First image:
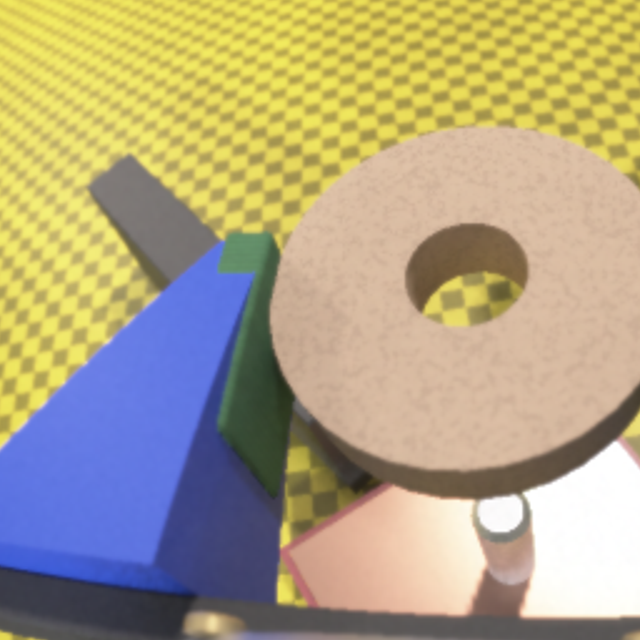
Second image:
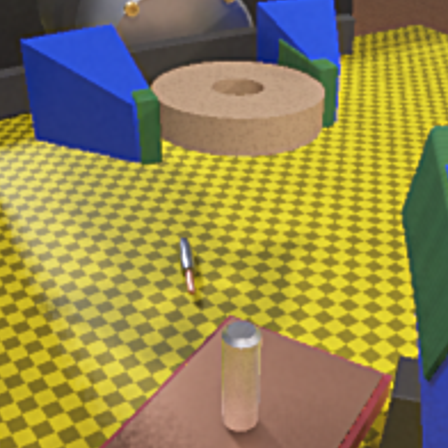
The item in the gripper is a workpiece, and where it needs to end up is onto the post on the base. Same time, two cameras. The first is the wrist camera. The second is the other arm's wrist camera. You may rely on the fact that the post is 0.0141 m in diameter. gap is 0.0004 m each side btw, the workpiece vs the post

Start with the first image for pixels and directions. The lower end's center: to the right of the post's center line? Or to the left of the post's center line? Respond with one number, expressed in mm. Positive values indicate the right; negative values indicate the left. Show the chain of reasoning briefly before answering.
Lower end at (477, 319), post at (500, 511)
Gap along the axis ≈ 79.3 mm
Pushed straight on, it lands at (510, 510)
Its miss has a component of 9.7 px to the right
Scale that way ≈ 4.45 px/mm
Offset = 9.7 / 4.45 = 2.2 mm
=> 2.2
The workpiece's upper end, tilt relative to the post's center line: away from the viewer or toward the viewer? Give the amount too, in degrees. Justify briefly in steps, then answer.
Lower end at (477, 319)
10 mm back along its center line: (467, 276)
If it were straight, that would be at (469, 274)
The difference has a component of 1.2 px toward the viewer
At about 6.8 px/mm, that's 1.2 / 6.8 = 0.2 mm
Its upper end leans asin(0.2 / 10) = 1° that way, so its lower end points away from the viewer
=> 1° toward
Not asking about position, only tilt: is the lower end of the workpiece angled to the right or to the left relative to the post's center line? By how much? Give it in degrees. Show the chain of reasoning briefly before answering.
Lower end at (477, 319)
10 mm back along its center line: (467, 276)
If it were straight, that would be at (469, 274)
The difference has a component of 2.9 px to the left
At about 8.41 px/mm, that's 2.9 / 8.41 = 0.3 mm
Its upper end leans asin(0.3 / 10) = 2° that way, so its lower end points to the right
=> 2° right
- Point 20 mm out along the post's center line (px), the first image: (494, 480)
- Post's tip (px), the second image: (241, 330)
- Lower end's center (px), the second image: (237, 122)
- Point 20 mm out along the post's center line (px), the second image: (242, 284)
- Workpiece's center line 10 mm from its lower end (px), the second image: (238, 89)
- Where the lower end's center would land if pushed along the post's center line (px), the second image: (236, 332)
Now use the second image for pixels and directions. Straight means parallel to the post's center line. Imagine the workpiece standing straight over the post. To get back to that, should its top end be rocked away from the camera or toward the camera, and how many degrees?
Toward the camera, 2 degrees.
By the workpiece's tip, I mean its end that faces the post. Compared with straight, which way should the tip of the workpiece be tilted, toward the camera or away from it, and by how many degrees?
Away from the camera, 2°
